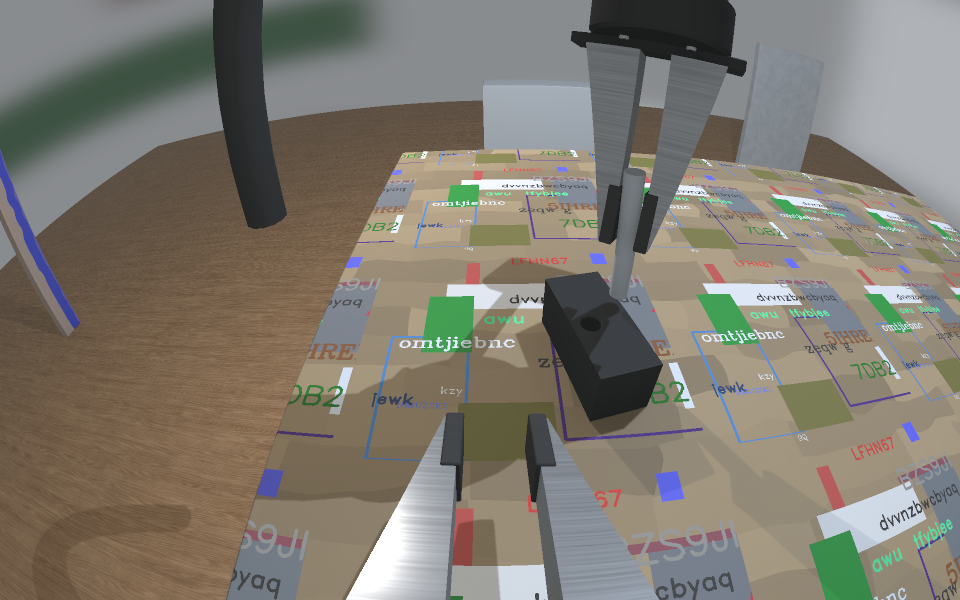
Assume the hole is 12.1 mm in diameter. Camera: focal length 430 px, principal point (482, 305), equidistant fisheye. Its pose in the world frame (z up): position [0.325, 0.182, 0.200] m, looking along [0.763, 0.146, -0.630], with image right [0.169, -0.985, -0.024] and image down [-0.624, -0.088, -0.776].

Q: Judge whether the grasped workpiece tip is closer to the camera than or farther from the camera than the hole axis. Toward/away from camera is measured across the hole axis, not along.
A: farther
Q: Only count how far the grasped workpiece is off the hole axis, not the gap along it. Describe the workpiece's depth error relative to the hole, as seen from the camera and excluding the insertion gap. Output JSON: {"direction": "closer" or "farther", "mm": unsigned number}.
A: {"direction": "farther", "mm": 22}
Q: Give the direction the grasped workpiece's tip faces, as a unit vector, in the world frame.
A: [0.01, -0.04, -1.00]
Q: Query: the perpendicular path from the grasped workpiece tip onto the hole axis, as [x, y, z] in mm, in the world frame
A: [-19.7, 16.3, 0.0]
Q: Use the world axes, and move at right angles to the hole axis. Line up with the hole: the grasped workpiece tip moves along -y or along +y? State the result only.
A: +y
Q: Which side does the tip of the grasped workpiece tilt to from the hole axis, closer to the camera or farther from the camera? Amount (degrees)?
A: farther, 0.9 deg
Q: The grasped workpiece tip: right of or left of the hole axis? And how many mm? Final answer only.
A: right, 13 mm
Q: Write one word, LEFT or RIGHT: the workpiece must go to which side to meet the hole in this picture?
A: LEFT
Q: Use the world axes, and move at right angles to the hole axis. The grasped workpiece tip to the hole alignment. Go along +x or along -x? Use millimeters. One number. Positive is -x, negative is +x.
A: 20
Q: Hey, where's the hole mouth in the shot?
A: (591, 323)
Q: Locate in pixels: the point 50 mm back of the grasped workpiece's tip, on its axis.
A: (629, 220)
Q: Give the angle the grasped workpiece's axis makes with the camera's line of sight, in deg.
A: 53.2 deg
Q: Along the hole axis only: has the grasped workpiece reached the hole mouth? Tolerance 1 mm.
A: no
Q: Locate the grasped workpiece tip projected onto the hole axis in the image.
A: (593, 312)
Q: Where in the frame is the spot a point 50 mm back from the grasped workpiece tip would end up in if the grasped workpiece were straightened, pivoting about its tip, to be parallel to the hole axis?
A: (632, 220)
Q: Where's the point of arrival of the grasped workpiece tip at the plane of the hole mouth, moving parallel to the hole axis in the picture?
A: (616, 304)
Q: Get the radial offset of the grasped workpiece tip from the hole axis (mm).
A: 26 mm
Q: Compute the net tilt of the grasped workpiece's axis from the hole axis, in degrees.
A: 2.3 deg
